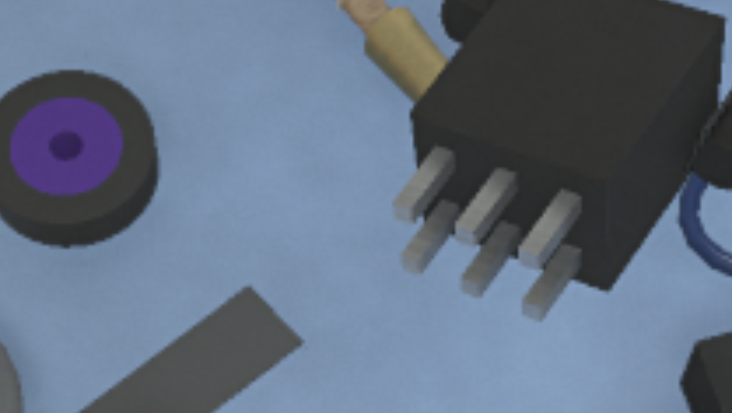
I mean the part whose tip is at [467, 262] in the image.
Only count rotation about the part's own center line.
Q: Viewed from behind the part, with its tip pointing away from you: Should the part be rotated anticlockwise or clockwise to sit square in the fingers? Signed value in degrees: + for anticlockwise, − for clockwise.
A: 14
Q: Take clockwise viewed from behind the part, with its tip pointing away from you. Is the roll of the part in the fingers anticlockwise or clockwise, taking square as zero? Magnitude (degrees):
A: Clockwise, 14°
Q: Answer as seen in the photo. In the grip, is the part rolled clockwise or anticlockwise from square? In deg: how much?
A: Anticlockwise, 14°
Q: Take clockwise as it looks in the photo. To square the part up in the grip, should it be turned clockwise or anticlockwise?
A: Clockwise
